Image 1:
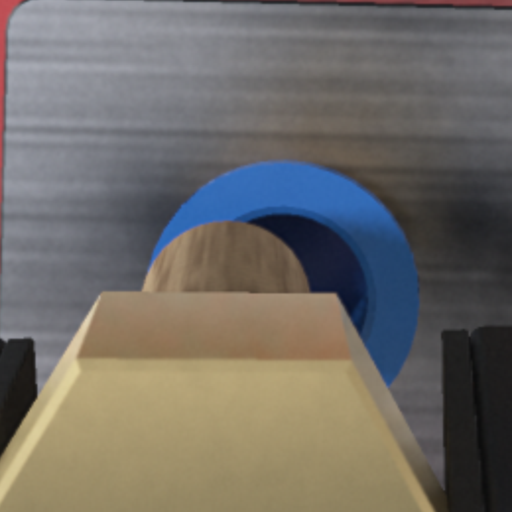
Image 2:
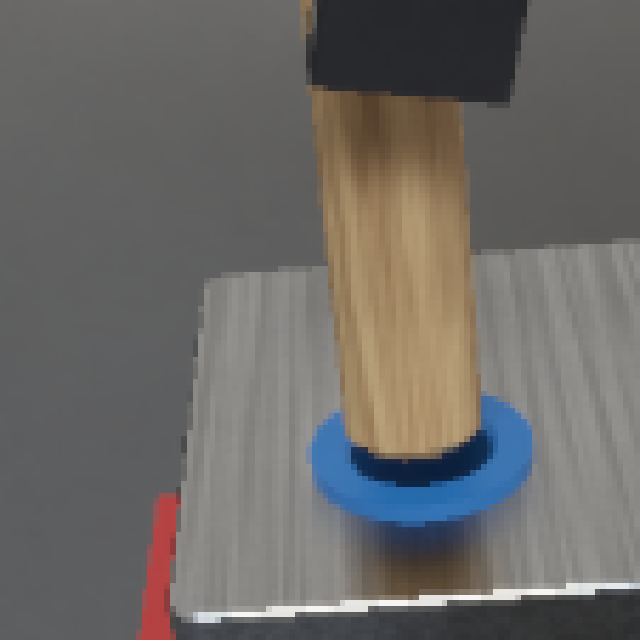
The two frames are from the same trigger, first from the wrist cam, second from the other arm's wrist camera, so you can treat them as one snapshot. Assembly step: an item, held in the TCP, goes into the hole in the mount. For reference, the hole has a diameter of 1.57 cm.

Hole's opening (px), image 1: [281, 300]
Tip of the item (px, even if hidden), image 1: [226, 302]
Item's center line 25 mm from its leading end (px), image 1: [222, 368]
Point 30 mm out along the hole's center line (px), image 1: [255, 382]
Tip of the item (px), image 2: [414, 434]
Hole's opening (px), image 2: [420, 444]
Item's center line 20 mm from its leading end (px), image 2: [399, 262]
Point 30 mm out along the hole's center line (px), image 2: [401, 197]
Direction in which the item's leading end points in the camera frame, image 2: [0.10, 0.89, 0.44]
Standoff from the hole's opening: 4 mm
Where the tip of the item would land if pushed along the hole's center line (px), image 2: [417, 467]
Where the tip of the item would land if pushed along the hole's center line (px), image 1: [230, 292]

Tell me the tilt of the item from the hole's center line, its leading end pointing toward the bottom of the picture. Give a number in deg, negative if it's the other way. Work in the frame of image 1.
0.2

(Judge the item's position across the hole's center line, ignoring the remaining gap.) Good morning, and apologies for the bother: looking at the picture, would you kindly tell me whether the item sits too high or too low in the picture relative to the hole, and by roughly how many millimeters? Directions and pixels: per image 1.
Too high, by 1 mm

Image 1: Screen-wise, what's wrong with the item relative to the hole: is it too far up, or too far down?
It's too far up on the screen.

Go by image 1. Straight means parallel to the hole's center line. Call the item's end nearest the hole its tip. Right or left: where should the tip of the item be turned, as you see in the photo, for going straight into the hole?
right

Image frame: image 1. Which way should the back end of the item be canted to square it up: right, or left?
It should be canted left.

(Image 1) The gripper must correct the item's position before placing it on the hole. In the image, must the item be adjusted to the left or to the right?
To the right

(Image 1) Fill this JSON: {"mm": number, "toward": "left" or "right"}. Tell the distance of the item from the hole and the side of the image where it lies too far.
{"mm": 5, "toward": "left"}

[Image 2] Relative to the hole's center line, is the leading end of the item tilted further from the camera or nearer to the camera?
Nearer
